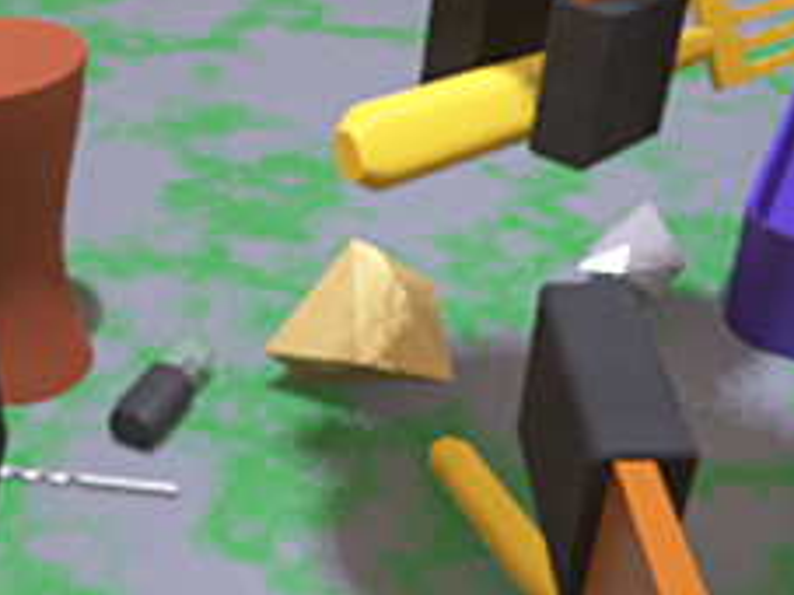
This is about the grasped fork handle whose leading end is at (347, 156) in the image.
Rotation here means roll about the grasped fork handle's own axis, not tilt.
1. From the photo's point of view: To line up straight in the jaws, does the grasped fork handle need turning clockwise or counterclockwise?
clockwise
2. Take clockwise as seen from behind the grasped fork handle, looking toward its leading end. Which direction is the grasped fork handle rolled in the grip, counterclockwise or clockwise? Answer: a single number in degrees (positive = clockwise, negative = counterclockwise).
+30
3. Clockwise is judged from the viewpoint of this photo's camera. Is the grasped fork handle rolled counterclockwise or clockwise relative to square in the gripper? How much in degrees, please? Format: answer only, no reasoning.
30° counterclockwise
